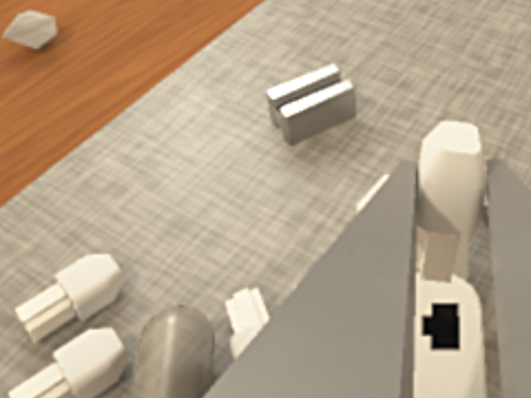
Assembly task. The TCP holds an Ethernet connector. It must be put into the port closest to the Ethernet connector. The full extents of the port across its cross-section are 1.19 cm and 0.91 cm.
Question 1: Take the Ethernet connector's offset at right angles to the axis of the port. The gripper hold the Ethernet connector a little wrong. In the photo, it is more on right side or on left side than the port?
Left side

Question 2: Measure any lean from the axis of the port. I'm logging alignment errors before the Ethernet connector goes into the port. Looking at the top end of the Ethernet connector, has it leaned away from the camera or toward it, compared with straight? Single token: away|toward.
away

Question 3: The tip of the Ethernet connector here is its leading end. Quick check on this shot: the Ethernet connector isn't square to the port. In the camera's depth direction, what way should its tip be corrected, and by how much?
Away from the camera, 12.7°

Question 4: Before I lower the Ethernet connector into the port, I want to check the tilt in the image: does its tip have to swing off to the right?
Yes
